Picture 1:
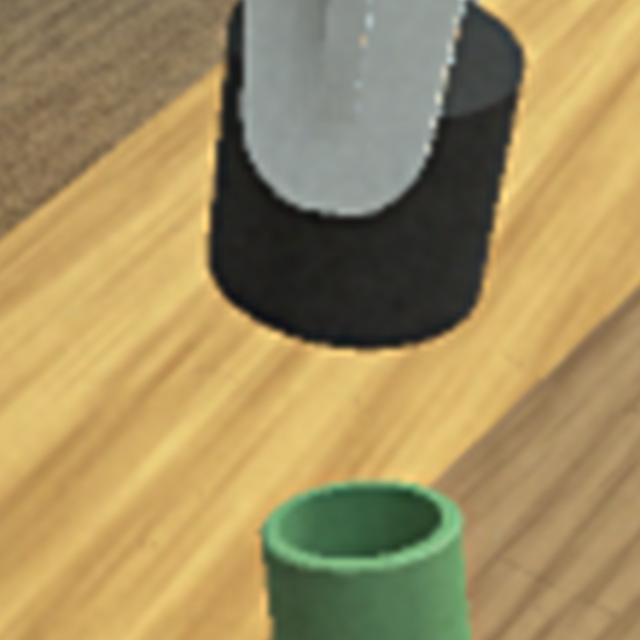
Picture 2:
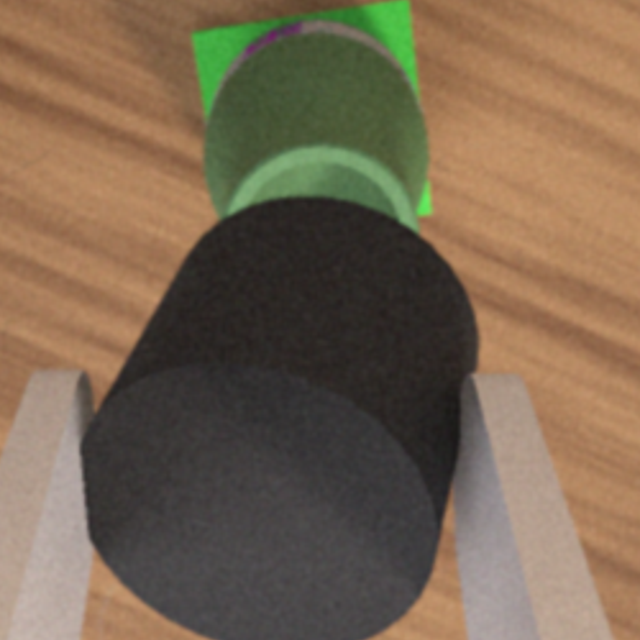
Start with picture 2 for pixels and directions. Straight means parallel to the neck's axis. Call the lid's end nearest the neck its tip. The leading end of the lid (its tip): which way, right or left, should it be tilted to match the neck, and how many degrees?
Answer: Left, 13.1°
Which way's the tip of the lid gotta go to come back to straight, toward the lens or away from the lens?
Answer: Away
